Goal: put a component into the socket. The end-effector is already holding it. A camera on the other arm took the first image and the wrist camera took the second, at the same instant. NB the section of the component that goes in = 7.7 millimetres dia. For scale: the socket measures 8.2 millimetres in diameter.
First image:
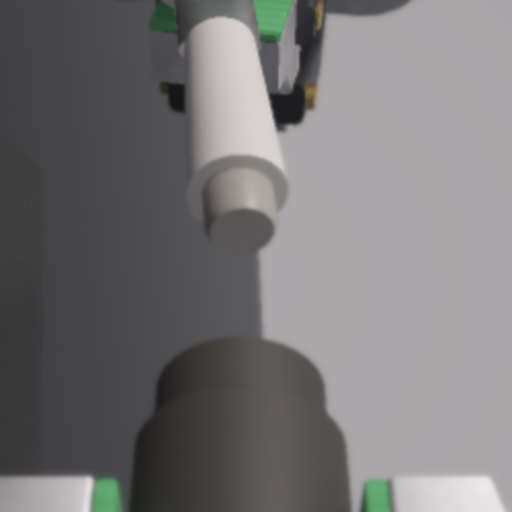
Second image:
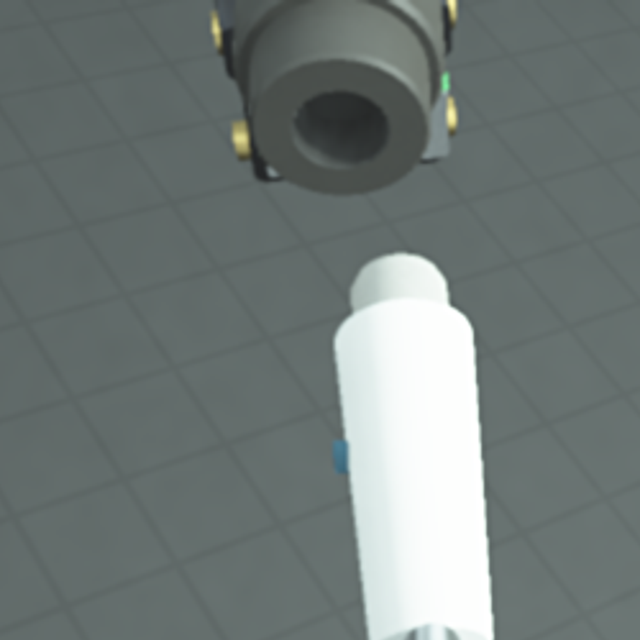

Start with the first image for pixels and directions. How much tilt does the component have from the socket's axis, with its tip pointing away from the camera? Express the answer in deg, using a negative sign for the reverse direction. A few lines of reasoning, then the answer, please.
Tip at (242, 232)
30 mm back along its center line: (221, 60)
If it were straight, that would be at (242, 68)
The difference has a component of 8.9 px nearer to the camera
At about 7.05 px/mm, that's 8.9 / 7.05 = 1.3 mm
Its rear end leans asin(1.3 / 30) = 2° that way, so its tip points further from the camera
So: 2
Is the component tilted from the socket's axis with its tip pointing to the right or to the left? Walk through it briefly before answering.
Tip at (242, 232)
30 mm back along its center line: (221, 60)
If it were straight, that would be at (242, 68)
The difference has a component of 20.6 px to the left
At about 8.24 px/mm, that's 20.6 / 8.24 = 2.5 mm
Its rear end leans asin(2.5 / 30) = 5° that way, so its tip points to the right
So: Right
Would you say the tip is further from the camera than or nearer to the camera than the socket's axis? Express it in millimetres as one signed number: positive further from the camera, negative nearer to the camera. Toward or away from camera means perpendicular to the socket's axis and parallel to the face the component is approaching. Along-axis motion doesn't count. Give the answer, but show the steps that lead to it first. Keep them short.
The first image: tip at (242, 232), socket at (240, 391)
The second image: tip at (397, 281), socket at (340, 131)
Let g be the gap along the axis, d the offset away from the first image's camera, and s the offset to the right in the first image
s ≈ 0.2 mm
In the first image it looks 16.2 mm out along the axis: 0.76 g - 0.65 d = 16.2
In the second image it looks 4.4 mm across the axis (right is positive): -1.0 d - 0.06 s = 4.4
Solving: g = 17.5 mm, d = -4.4 mm
So: -4.4
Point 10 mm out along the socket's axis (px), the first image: (240, 314)
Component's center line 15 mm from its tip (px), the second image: (412, 440)
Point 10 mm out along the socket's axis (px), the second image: (342, 216)
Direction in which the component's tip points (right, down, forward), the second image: [-0.10, -0.92, 0.38]
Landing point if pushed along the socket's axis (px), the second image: (391, 127)
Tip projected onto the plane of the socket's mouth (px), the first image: (242, 359)
